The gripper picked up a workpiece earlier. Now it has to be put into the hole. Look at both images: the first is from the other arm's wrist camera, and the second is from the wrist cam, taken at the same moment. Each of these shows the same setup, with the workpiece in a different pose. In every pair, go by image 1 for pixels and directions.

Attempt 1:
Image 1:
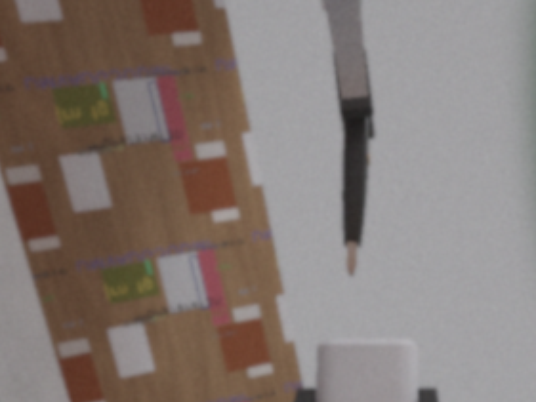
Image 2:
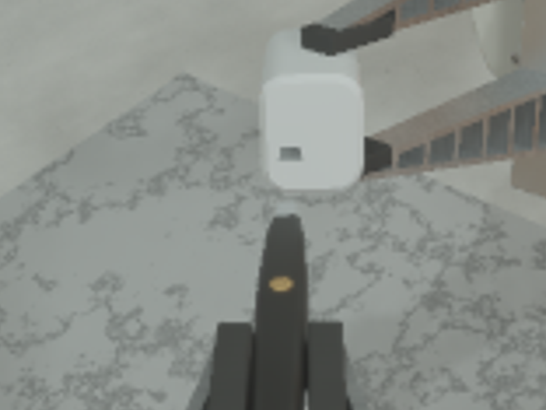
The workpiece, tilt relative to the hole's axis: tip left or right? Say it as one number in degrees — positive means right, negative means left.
-1

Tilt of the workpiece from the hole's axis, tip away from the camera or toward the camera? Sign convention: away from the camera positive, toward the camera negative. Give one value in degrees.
0

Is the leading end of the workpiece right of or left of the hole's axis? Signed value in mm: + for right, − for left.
-2

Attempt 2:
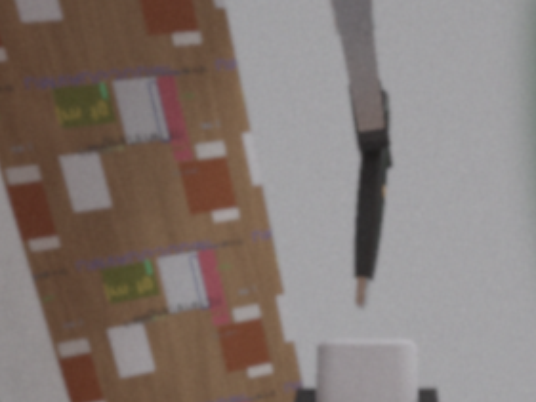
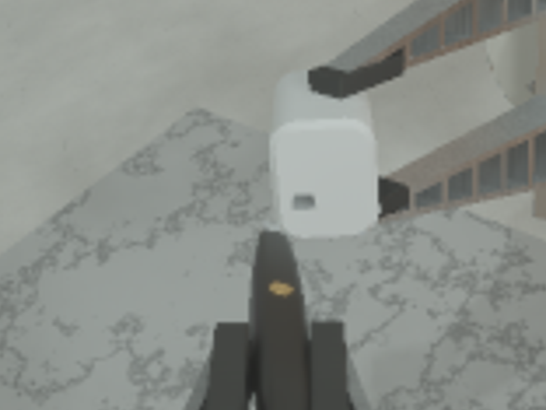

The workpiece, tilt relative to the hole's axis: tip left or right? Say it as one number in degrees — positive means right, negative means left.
-4

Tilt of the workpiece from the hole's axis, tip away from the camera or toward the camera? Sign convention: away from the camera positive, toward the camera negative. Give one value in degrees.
4

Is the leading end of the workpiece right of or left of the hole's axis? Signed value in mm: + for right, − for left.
2

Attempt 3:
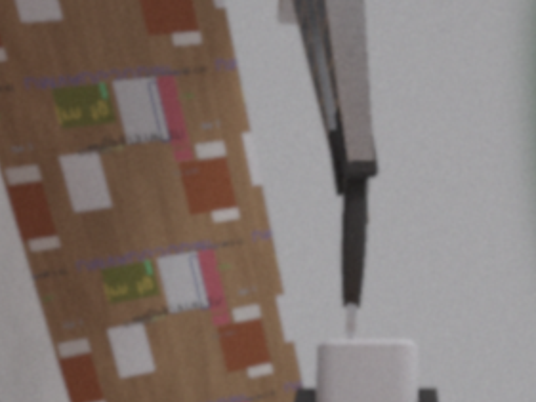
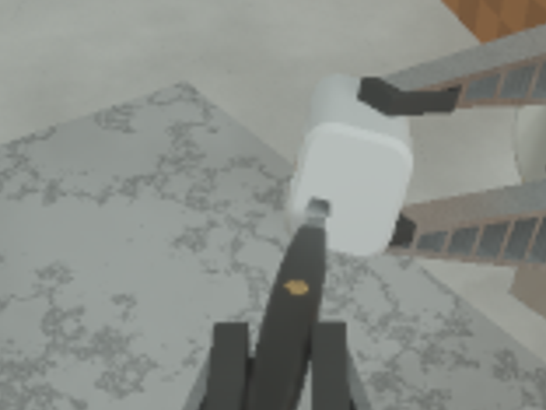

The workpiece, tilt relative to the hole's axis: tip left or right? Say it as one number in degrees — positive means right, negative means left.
-1

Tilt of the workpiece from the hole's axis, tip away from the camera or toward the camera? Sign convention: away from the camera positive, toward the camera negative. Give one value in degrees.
-3

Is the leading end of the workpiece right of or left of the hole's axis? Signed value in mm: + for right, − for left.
-2

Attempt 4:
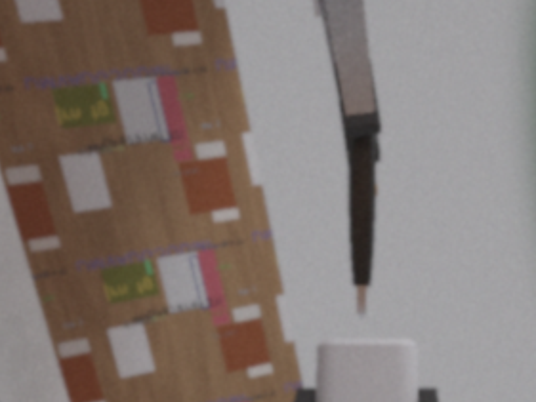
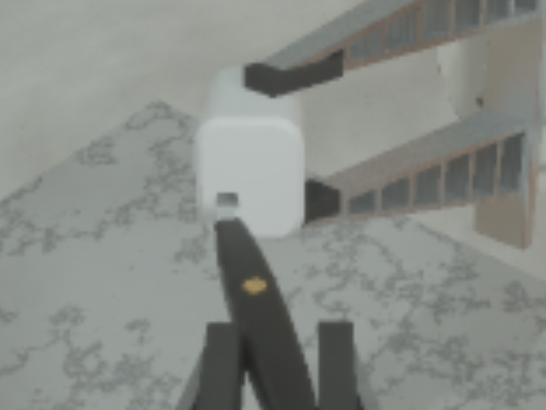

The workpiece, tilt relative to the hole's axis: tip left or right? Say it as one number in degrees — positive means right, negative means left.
1

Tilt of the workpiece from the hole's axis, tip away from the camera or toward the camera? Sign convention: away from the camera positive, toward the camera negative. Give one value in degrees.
13

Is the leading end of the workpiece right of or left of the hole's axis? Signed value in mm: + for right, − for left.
2
